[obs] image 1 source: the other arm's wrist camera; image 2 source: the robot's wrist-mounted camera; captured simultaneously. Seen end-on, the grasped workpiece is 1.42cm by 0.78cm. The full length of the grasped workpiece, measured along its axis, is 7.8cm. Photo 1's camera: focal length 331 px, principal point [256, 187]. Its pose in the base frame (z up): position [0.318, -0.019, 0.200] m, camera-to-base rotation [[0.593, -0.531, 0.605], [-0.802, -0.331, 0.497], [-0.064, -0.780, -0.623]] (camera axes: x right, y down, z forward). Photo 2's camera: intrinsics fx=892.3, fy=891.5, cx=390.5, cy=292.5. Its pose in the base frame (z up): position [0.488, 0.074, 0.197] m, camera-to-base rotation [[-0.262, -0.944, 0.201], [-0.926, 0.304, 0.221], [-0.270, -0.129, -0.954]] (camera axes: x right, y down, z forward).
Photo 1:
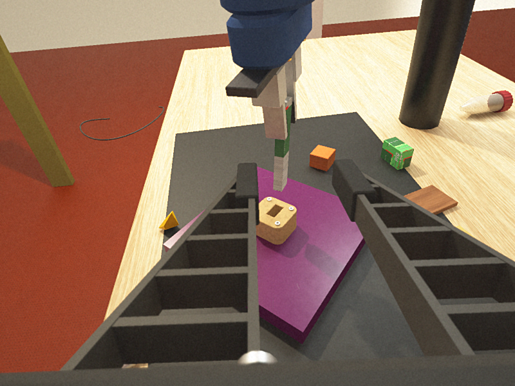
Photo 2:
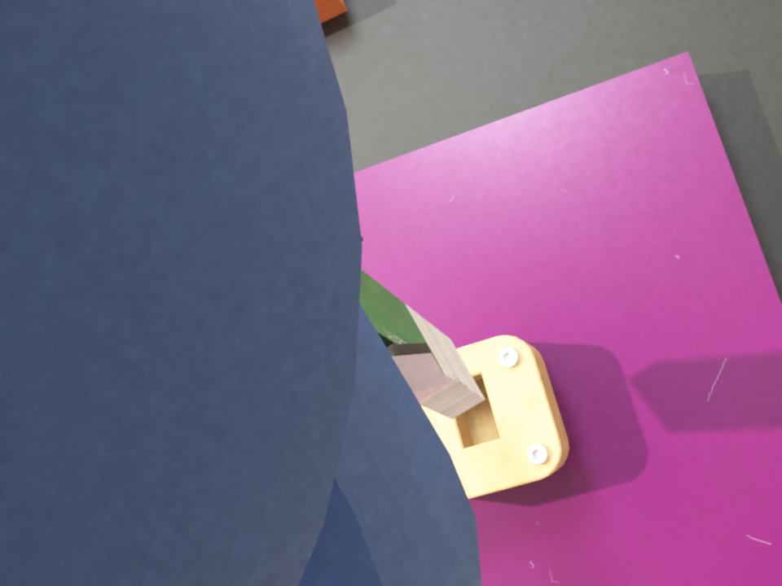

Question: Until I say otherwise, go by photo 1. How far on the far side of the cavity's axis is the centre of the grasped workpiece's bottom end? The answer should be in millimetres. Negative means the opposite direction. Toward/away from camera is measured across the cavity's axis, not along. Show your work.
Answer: Tip at [280, 186], cavity at [275, 210]
Gap along the axis ≈ 24.6 mm
Pushed straight in, it lands at [280, 207]
Its miss has a component of 2.7 px away from the camera
Scale that way ≈ 0.74 px/mm
Offset = 2.7 / 0.74 = 3.6 mm
Answer: 3.6

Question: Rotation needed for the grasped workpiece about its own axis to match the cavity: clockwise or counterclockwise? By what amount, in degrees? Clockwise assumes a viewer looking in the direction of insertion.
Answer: Clockwise, 15°

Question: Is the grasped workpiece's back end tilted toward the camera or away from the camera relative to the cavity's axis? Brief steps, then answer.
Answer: Tip at [280, 186]
30 mm back along its center line: [281, 156]
If it were straight, that would be at [279, 158]
The difference has a component of 2.1 px away from the camera
At about 0.68 px/mm, that's 2.1 / 0.68 = 3.1 mm
Its back end leans asin(3.1 / 30) = 6° that way, so its tip points toward the camera
Answer: Away
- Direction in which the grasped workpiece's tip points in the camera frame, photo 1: [0.00, 0.84, 0.54]
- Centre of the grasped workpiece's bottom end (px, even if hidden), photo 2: [452, 379]
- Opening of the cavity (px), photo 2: [472, 411]
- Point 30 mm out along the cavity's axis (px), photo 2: [444, 410]
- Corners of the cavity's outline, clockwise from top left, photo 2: [445, 384], [481, 373], [500, 438], [463, 448]
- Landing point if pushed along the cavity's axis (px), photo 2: [474, 383]
